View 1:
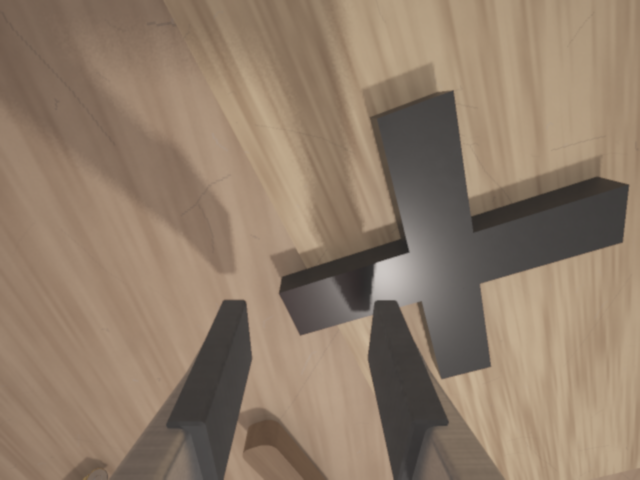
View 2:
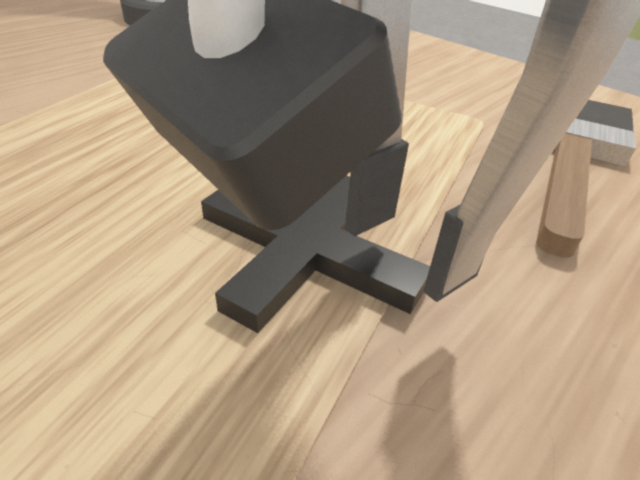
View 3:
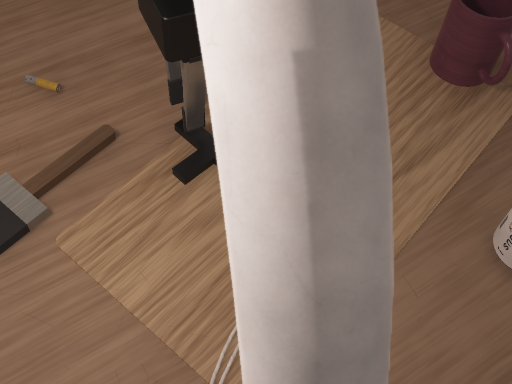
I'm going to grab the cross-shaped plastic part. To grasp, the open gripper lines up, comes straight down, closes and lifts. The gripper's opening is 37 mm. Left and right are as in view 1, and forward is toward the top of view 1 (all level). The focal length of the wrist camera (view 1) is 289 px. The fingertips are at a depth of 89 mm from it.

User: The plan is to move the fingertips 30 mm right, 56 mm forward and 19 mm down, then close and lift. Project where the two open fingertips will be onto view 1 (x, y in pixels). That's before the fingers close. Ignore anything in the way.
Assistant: (348, 131) and (475, 134)

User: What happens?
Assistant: It's held firmly, and lifts cleanly.

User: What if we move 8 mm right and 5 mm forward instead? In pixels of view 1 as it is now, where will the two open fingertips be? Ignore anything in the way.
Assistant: (275, 316) and (398, 316)

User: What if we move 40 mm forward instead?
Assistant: (233, 205) and (381, 207)

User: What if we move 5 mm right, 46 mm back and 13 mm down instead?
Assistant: (279, 395) and (368, 394)

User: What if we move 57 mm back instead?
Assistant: (265, 443) and (359, 442)

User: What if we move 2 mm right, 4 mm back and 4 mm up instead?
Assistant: (255, 348) and (378, 348)
